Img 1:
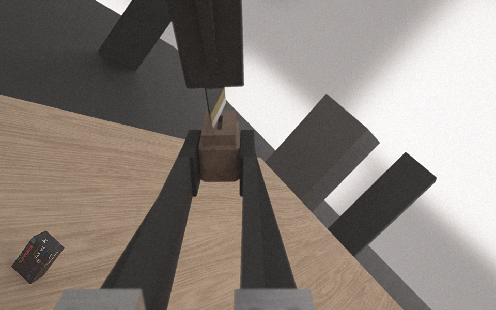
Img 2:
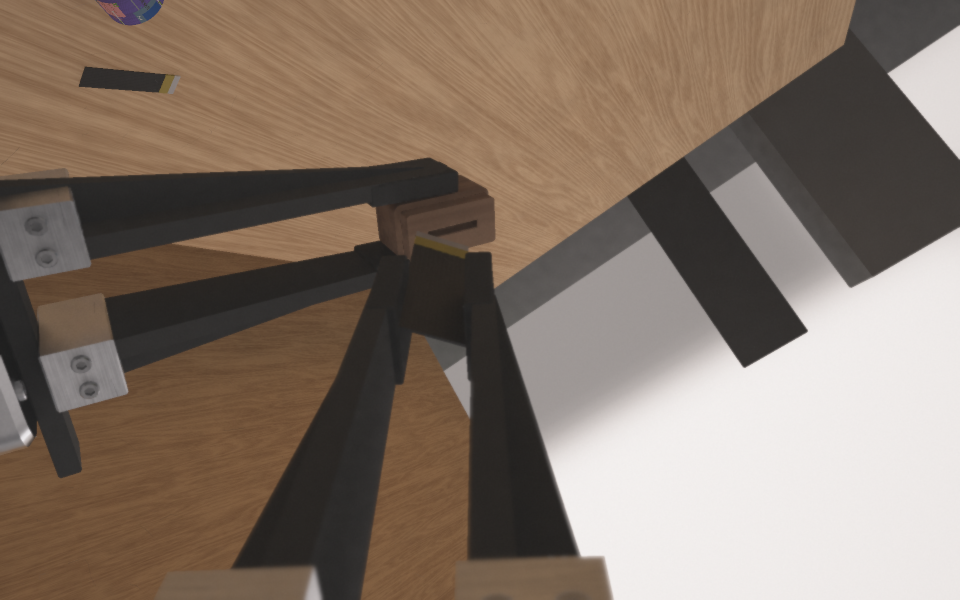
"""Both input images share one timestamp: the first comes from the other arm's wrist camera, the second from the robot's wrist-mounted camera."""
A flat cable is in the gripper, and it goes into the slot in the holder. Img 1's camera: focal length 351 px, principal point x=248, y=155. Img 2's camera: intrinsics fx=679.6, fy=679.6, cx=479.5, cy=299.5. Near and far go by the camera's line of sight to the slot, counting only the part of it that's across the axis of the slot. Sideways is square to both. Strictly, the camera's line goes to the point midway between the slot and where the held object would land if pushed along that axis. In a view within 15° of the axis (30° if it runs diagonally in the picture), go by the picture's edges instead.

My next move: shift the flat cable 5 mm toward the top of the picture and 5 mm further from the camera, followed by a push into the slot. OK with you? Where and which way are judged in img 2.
Not yet. Swing the flat cable's tail end 18° toward the top of the picture and 23° further from the camera, pivoting on its leading end. Turn it 21° anticlockwise, as seen from its tail end. Then make that move, and slide it straight in.

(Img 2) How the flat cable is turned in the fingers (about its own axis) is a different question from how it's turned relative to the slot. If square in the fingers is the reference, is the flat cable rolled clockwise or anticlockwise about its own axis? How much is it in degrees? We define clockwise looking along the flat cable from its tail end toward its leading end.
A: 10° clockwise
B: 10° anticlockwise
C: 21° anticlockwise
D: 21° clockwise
D

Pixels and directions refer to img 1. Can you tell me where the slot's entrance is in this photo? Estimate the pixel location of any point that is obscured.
x=219, y=122

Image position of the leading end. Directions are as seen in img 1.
x=218, y=115

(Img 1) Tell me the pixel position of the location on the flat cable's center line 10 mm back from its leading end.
x=216, y=100

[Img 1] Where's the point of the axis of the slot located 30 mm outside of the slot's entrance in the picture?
x=217, y=58

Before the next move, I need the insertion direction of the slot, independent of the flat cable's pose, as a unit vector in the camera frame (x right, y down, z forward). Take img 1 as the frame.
[0.00, 0.89, 0.47]

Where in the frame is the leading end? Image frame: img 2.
x=442, y=240

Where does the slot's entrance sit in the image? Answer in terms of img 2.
x=453, y=229

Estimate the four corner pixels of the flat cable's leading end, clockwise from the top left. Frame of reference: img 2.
x=416, y=230, x=468, y=246, x=467, y=249, x=415, y=234

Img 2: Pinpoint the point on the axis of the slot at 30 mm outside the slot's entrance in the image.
x=501, y=262

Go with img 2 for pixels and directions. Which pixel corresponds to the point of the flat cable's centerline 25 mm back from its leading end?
x=438, y=273

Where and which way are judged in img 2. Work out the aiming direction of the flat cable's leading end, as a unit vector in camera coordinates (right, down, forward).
[-0.01, -0.45, 0.90]

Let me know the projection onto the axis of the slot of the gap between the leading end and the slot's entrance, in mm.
6

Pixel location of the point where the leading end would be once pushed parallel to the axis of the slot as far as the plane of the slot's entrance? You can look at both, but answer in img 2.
x=433, y=233

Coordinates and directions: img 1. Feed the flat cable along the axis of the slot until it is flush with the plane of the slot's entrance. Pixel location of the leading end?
x=219, y=127

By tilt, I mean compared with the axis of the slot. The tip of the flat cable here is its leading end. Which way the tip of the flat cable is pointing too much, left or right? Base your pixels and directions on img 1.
It points too much to the right.

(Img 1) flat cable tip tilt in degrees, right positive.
3
